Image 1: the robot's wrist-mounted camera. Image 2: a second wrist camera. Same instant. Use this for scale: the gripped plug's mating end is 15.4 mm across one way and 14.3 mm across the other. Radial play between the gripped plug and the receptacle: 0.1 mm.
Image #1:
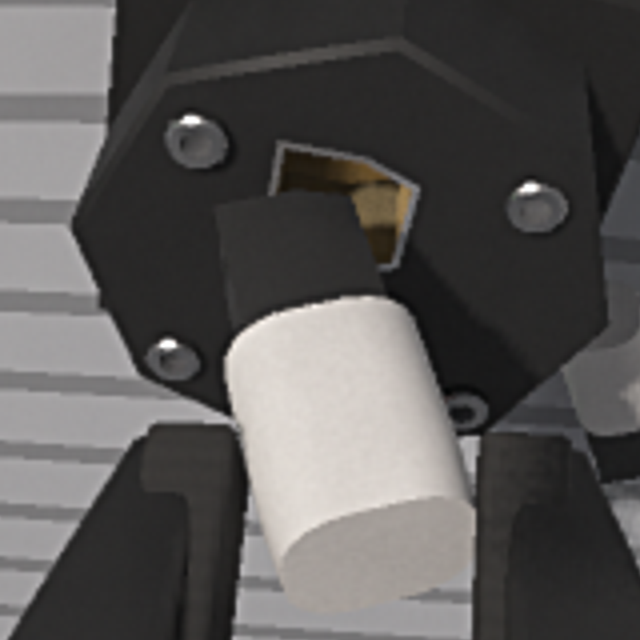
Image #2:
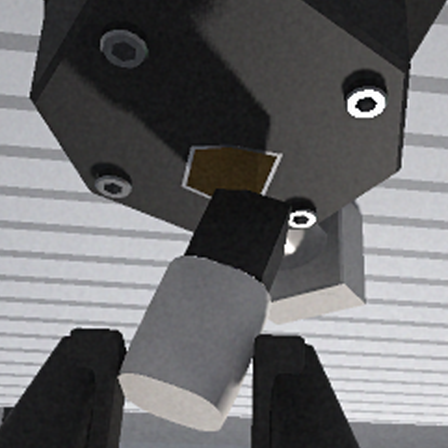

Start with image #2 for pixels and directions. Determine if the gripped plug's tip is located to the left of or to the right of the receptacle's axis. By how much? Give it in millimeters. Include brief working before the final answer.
Tip at (252, 218), receptacle at (228, 175)
Gap along the axis ≈ 7.8 mm
Pushed straight in, it lands at (252, 183)
Its miss has a component of 24.4 px to the right
Scale that way ≈ 5.29 px/mm
Offset = 24.4 / 5.29 = 4.6 mm
=> 4.6 mm right
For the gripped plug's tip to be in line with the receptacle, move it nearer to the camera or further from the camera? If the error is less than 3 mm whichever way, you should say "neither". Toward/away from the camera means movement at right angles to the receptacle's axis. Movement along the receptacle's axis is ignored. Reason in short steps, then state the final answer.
Image #2: tip at (252, 218), receptacle at (228, 175)
Image #1: tip at (286, 244), receptacle at (338, 215)
Let g be the gap along the axis, d the offset away from image #2's camera, and s the offset to the right in image #2
s ≈ 4.6 mm
In image #2 it looks 7.5 mm out along the axis: 0.8 g + 0.59 d - 0.01 s = 7.5
In image #1 it looks 3.8 mm out along the axis: 0.63 g - 0.77 d + 0.12 s = 3.8
Solving: g = 7.8 mm, d = 2.2 mm
=> neither
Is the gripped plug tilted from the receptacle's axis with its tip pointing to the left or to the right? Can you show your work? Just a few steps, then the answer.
Tip at (252, 218)
30 mm back along its center line: (192, 353)
If it were straight, that would be at (248, 370)
The difference has a component of 55.9 px to the left
At about 5.95 px/mm, that's 55.9 / 5.95 = 9.4 mm
Its tail end leans asin(9.4 / 30) = 18° that way, so its tip points to the right
=> right
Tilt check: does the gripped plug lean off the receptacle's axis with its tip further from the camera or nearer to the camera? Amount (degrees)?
5 degrees further
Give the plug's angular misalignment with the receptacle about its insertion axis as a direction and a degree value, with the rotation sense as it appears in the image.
anticlockwise 12 deg
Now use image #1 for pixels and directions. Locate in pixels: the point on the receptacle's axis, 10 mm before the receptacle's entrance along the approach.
(329, 274)
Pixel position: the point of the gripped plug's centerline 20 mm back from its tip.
(329, 387)
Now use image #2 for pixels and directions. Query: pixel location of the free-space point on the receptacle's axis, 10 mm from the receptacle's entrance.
(226, 221)
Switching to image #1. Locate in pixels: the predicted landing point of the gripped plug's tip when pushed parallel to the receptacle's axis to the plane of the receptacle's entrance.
(295, 199)
